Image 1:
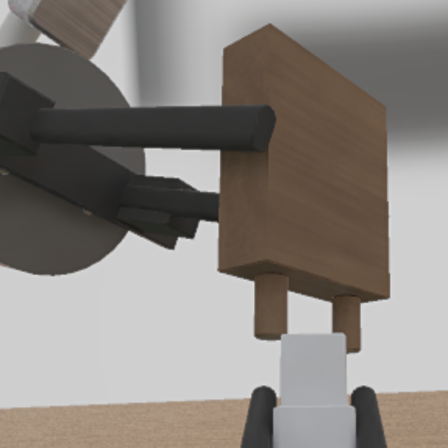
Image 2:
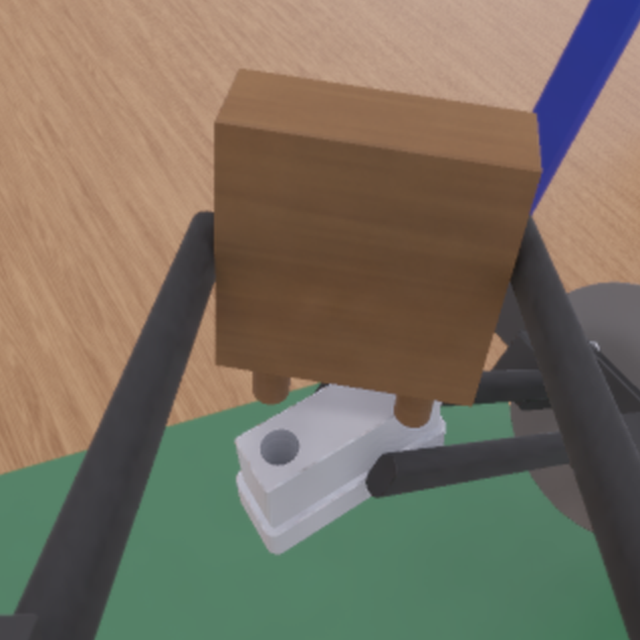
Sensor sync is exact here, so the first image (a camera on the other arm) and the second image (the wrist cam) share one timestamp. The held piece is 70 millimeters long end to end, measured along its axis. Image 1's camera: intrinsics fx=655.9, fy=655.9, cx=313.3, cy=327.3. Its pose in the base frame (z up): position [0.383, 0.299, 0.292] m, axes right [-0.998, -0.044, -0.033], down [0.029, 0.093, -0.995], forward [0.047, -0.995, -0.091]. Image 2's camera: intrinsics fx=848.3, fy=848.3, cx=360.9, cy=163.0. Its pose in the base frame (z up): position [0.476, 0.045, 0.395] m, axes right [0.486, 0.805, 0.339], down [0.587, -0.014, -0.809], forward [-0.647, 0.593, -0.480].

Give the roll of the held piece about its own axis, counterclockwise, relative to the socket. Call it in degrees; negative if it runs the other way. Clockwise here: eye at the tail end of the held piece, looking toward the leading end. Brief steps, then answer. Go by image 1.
Across its leading end, its midline runs from [299, 347] to [323, 344]
Matched to the socket, that would run from [295, 345] to [326, 345]
So it's rolled about 40° clockwise
Answer: -40

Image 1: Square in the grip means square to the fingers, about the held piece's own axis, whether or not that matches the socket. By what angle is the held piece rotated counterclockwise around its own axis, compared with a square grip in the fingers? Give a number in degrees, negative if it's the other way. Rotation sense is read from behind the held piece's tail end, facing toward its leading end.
-6

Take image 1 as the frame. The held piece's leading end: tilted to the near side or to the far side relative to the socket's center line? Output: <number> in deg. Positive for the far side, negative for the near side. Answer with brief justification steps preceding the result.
Leading end at [311, 345]
50 mm back along its center line: [311, 151]
If it were straight, that would be at [308, 164]
The difference has a component of 15.5 px to the near side
At about 2.16 px/mm, that's 15.5 / 2.16 = 7.2 mm
Its tail end leans asin(7.2 / 50) = 8° that way, so its leading end points to the far side
Answer: 8

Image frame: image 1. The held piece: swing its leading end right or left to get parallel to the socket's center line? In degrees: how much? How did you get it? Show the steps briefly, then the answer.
Leading end at [311, 345]
50 mm back along its center line: [311, 151]
If it were straight, that would be at [308, 164]
The difference has a component of 2.3 px right
At about 3.86 px/mm, that's 2.3 / 3.86 = 0.6 mm
Its tail end leans asin(0.6 / 50) = 1° that way, so its leading end points left
Answer: 1 degree right

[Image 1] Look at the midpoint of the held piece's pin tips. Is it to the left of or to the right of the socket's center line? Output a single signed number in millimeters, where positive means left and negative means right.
0.1
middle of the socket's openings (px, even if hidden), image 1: [311, 360]
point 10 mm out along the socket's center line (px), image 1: [311, 320]
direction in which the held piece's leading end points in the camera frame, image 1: [0.00, 0.98, -0.18]
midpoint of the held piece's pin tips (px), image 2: [341, 402]
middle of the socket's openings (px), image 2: [341, 411]
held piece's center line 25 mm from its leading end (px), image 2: [353, 318]
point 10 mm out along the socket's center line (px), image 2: [339, 383]
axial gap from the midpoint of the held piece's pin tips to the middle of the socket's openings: 3.6 mm
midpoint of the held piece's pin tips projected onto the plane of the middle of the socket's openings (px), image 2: [341, 411]
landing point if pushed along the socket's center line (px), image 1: [311, 360]

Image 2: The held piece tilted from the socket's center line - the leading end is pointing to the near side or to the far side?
near side

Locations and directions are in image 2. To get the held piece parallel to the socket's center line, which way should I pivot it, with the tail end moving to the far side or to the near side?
near side

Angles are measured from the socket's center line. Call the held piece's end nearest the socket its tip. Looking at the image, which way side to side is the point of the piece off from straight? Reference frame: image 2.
Left

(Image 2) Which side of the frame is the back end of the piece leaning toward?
Right
